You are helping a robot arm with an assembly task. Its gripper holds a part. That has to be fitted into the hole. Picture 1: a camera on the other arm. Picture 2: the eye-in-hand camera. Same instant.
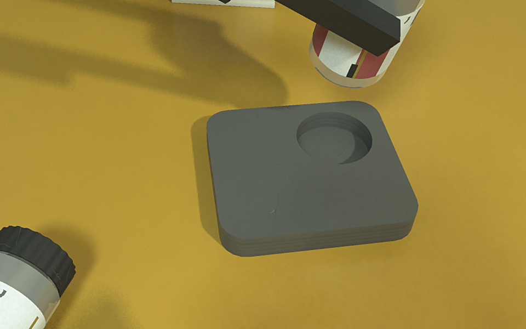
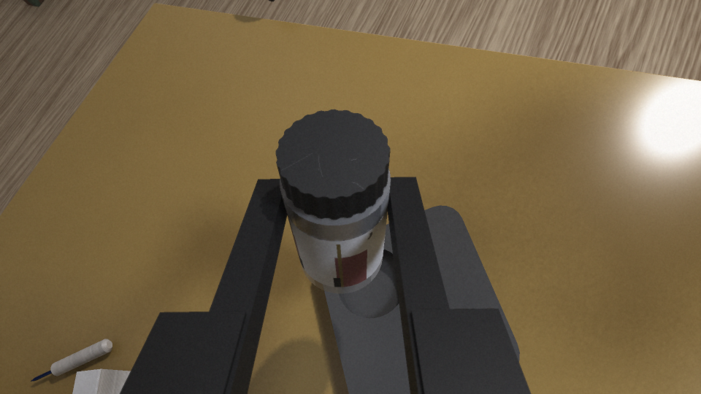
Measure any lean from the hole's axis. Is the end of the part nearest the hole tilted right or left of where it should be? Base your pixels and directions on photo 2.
left
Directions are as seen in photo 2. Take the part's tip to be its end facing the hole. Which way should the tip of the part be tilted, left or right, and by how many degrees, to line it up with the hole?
Right, 16 degrees
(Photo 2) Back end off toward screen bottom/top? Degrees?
Toward screen top, 8°
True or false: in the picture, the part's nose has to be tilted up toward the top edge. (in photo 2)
True
